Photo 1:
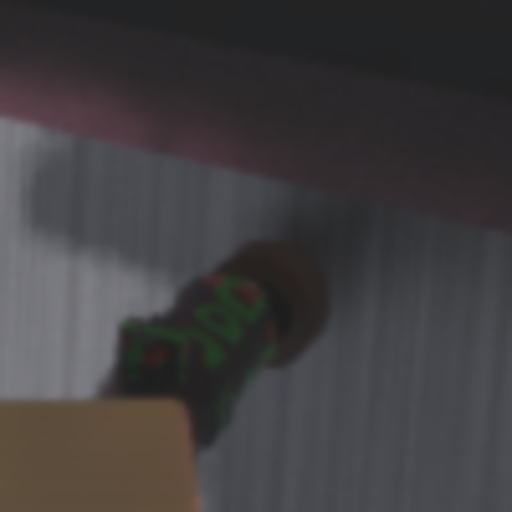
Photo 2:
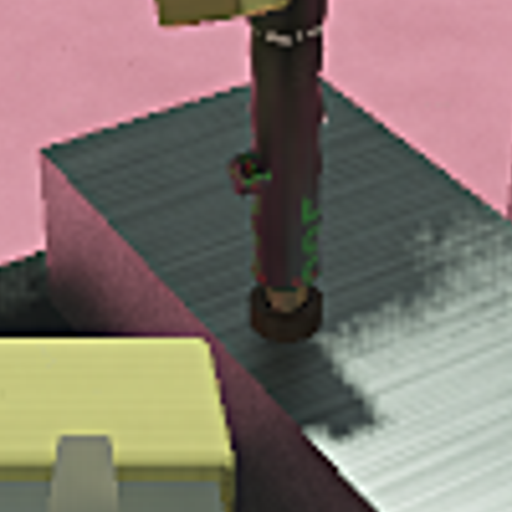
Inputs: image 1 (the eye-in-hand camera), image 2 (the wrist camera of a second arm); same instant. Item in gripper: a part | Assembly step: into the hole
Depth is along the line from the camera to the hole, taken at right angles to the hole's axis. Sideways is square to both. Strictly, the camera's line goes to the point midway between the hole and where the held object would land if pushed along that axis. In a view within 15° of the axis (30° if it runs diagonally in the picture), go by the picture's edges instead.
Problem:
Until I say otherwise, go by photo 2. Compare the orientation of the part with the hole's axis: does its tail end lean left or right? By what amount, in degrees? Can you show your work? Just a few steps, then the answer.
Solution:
Leading end at (286, 303)
30 mm back along its center line: (286, 107)
If it were straight, that would be at (291, 115)
The difference has a component of 5.5 px left
At about 7.99 px/mm, that's 5.5 / 7.99 = 0.7 mm
Its tail end leans asin(0.7 / 30) = 1° that way, so its leading end points right
Answer: 1° left
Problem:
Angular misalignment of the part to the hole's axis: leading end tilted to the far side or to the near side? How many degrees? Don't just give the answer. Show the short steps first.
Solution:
If it were straight, the part would be seen about 52° from end-on
It's seen about 56° from end-on
Its tail end leans 56 - 52 = 4° to the far side, so its leading end points to the near side
Answer: 4° to the near side
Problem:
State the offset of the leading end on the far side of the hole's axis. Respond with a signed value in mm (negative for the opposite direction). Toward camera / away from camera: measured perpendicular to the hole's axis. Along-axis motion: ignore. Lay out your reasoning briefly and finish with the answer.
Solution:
Photo 2: leading end at (286, 303), hole at (285, 298)
Photo 1: leading end at (244, 301), hole at (257, 312)
Let g be the gap along the axis, d the offset away from photo 2's camera, and s the offset to the right in photo 2
s ≈ 0.0 mm
In photo 2 it looks -0.7 mm out along the axis: 0.79 g + 0.62 d = -0.7
In photo 1 it looks -1.4 mm across the axis (down is positive): 1.0 d + 0.06 s = -1.4
Solving: g = 0.2 mm, d = -1.4 mm
Answer: -1.4
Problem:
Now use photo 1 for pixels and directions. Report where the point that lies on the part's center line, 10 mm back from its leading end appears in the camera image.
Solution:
(203, 351)
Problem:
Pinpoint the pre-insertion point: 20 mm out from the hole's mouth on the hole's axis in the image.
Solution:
(155, 409)
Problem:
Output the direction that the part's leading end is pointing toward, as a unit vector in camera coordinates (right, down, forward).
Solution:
[0.40, -0.21, 0.89]
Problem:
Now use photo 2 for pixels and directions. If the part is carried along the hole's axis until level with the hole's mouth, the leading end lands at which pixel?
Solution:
(286, 304)
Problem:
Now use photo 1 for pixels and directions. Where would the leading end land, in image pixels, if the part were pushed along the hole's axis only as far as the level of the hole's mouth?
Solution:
(245, 300)
